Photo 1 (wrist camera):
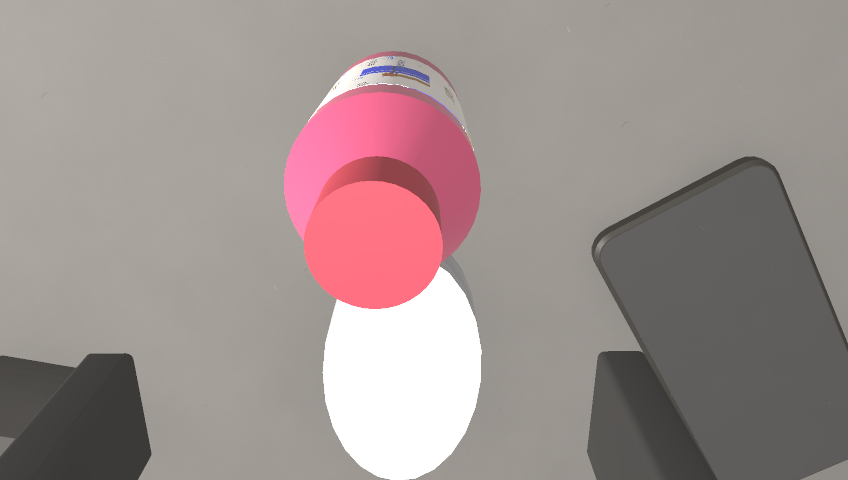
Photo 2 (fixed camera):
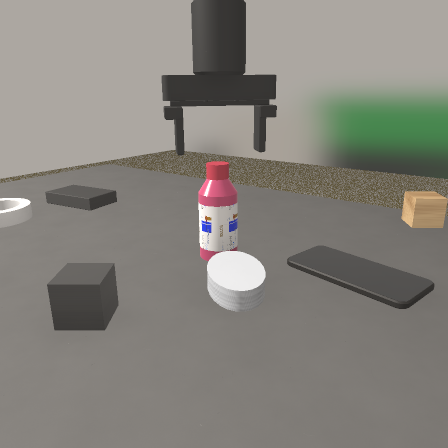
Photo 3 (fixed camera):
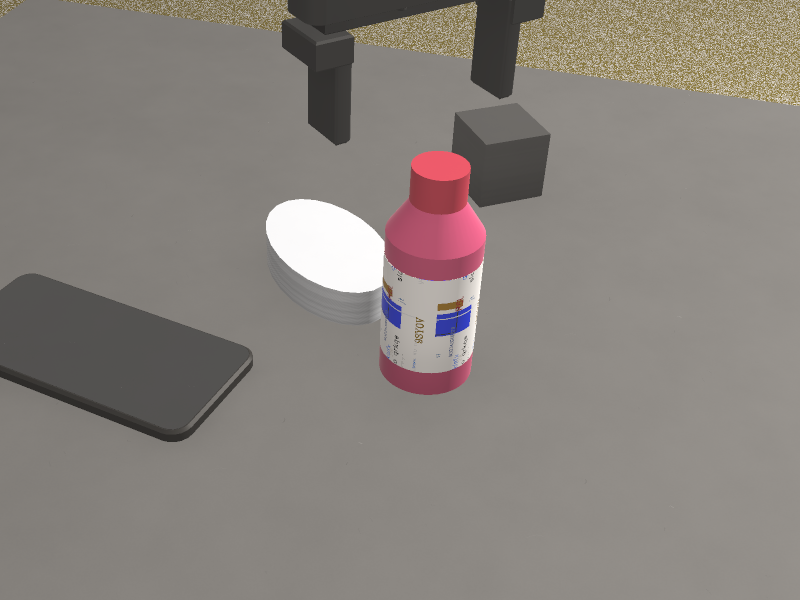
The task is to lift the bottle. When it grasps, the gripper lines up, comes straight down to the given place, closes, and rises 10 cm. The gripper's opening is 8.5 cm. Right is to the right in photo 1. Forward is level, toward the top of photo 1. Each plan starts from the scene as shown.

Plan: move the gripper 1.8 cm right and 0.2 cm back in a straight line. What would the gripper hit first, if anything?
Nothing

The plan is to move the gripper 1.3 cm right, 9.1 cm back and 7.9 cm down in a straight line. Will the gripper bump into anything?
No.

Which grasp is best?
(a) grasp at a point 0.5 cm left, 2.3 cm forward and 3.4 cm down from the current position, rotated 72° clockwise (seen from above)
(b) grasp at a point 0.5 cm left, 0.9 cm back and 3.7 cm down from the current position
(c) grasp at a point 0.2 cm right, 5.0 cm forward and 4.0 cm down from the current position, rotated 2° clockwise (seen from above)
(a)
